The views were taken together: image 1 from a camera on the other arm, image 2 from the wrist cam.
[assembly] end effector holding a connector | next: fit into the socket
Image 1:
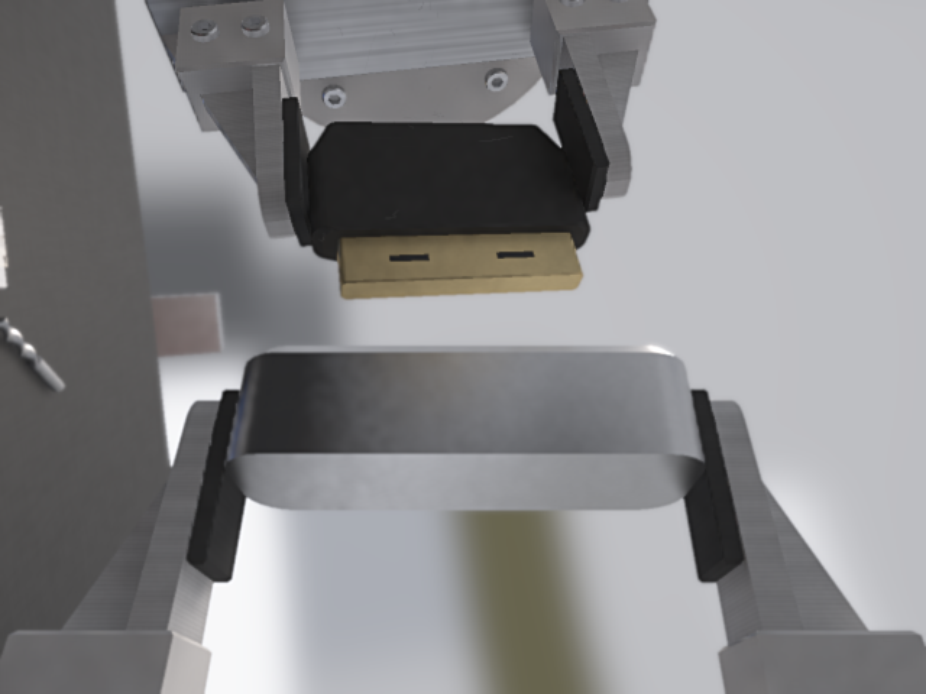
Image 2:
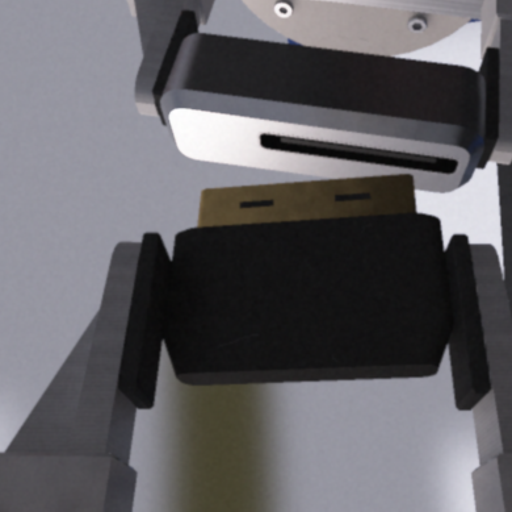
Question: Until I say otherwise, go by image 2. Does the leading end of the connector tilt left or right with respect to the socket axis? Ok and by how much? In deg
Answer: Left, 9.1°
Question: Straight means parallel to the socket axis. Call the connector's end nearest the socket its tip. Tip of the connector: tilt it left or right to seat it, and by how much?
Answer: Right by 9.1°
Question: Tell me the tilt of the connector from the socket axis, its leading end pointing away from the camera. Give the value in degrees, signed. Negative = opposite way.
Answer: 1.0
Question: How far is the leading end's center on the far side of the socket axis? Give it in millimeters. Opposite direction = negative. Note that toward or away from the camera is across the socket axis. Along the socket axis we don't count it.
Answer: -3.6
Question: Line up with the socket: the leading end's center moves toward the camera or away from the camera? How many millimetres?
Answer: Away, 3.6 mm
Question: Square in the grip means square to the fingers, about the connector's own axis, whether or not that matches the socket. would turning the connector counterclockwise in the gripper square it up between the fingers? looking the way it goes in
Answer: no
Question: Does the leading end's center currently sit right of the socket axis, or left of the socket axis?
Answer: Left
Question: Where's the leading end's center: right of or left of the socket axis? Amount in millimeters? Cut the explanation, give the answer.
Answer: Left, 7.5 mm
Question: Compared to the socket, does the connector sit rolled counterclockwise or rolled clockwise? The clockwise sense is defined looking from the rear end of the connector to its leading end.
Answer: Counterclockwise
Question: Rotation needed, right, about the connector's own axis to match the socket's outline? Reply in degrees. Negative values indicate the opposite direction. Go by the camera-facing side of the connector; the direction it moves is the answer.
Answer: 8.4
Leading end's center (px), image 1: (465, 287)
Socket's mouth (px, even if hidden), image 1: (411, 368)
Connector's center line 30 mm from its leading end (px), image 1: (436, 140)
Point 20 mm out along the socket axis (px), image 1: (417, 255)
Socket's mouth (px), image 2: (357, 153)
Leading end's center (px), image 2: (306, 187)
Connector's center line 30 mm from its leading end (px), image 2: (305, 371)
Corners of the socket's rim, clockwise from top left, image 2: (258, 132), (460, 159), (454, 174), (260, 148)
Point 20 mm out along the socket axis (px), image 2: (341, 254)
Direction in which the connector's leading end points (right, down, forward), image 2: [0.00, -0.85, 0.52]
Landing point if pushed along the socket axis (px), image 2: (316, 134)
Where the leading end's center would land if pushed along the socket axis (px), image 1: (465, 353)
